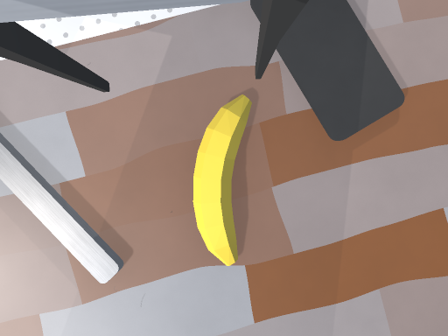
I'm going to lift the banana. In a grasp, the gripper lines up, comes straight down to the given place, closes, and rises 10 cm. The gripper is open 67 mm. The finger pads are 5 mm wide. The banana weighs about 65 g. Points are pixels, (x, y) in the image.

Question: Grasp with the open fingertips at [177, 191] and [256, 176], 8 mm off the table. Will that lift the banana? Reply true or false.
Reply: true
